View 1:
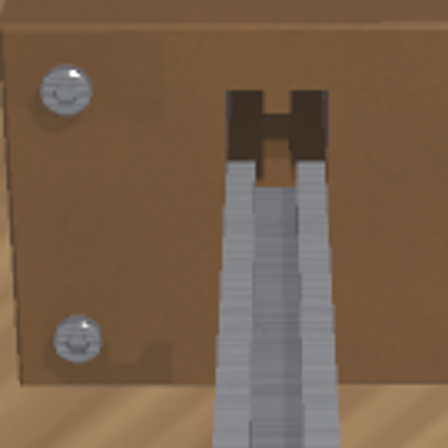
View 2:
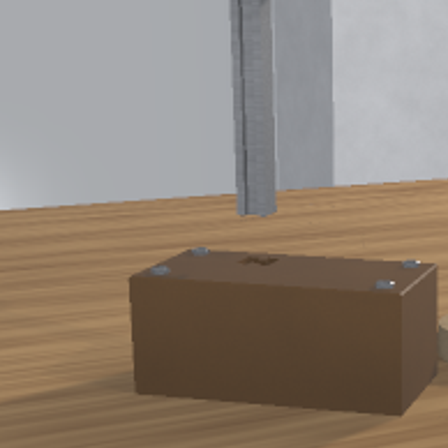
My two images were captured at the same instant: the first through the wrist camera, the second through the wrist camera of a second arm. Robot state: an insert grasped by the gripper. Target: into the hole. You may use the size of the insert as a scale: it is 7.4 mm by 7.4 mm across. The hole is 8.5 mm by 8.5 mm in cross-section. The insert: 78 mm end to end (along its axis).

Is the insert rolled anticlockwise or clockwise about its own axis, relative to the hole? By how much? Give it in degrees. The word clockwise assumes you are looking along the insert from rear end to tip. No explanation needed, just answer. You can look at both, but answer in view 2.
0°
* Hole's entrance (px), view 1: [276, 136]
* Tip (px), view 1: [275, 203]
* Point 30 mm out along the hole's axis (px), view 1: [277, 342]
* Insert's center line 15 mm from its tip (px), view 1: [276, 311]
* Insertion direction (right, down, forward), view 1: [-0.01, -0.35, 0.94]
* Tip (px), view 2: [257, 213]
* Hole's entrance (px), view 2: [258, 261]
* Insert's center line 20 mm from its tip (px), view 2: [254, 131]
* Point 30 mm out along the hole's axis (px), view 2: [254, 139]
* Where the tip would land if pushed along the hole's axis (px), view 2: [258, 260]
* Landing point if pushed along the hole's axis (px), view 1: [275, 132]
